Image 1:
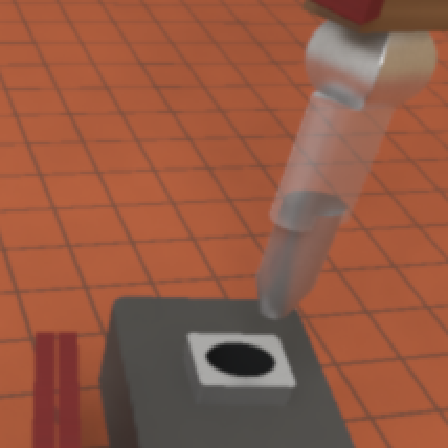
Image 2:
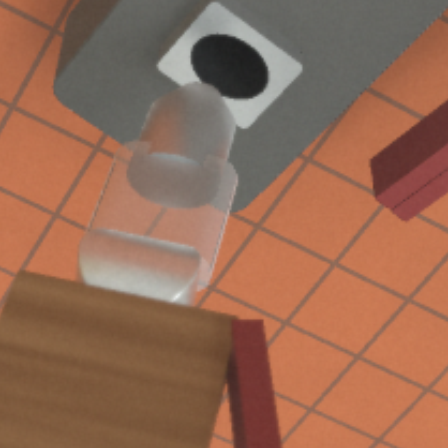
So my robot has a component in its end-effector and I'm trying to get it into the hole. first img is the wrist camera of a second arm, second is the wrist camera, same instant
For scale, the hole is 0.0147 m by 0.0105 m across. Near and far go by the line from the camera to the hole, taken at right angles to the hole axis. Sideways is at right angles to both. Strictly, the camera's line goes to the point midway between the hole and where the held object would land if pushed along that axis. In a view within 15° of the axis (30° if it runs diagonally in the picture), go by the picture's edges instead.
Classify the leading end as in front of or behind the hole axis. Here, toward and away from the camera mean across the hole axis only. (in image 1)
behind
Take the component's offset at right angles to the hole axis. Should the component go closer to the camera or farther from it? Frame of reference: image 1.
Closer
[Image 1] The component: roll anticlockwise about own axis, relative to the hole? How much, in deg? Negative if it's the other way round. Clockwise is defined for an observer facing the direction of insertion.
31.5
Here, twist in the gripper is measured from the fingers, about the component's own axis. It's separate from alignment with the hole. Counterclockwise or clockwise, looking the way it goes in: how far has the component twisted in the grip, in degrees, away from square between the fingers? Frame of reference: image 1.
clockwise, 4.1 degrees
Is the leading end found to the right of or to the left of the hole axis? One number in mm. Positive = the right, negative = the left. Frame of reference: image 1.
3.2
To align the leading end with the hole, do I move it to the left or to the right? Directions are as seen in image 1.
left
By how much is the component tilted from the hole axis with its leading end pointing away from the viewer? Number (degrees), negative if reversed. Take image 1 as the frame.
-9.2
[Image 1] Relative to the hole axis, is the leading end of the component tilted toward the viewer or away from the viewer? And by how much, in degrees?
9.2° toward
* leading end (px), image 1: (273, 311)
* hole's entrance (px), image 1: (240, 359)
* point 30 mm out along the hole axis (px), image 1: (280, 237)
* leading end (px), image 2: (200, 95)
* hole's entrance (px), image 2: (229, 67)
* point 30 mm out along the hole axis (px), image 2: (227, 166)
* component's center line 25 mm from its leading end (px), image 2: (170, 187)
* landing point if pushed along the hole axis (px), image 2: (202, 60)
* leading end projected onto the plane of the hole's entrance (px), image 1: (259, 353)
